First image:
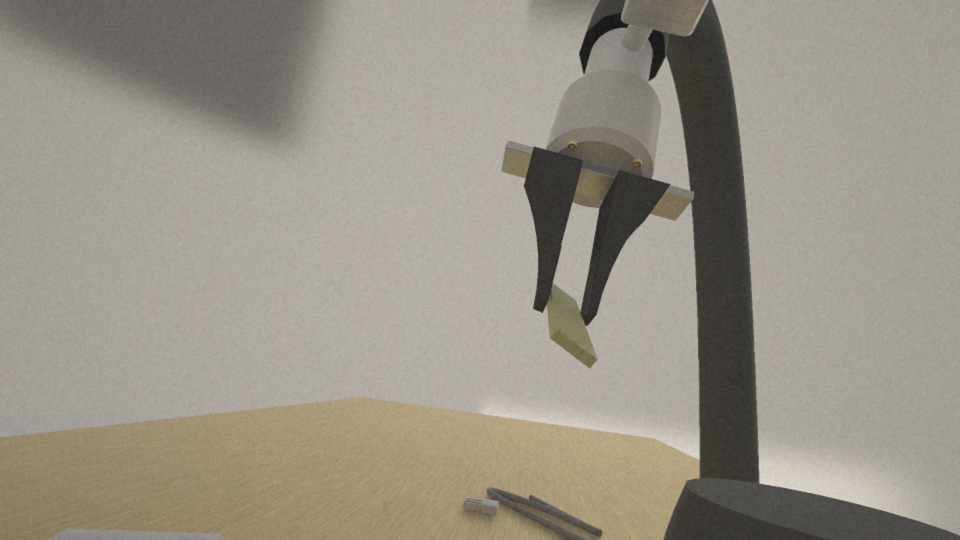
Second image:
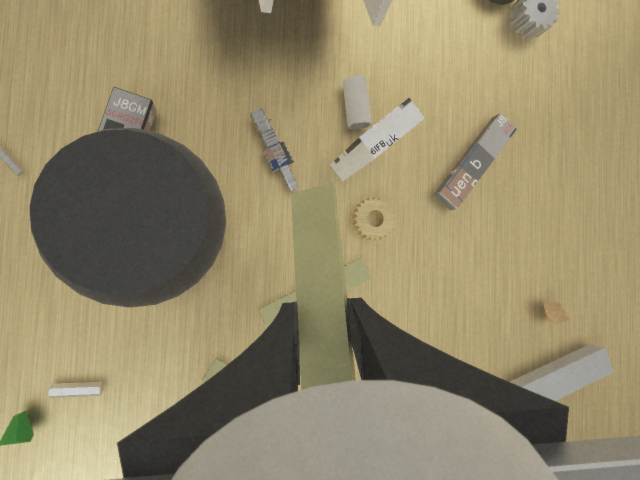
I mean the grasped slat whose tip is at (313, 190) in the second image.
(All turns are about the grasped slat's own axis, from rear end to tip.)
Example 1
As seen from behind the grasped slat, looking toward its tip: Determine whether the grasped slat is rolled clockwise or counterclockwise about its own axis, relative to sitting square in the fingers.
counterclockwise
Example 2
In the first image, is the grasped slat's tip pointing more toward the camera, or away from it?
toward
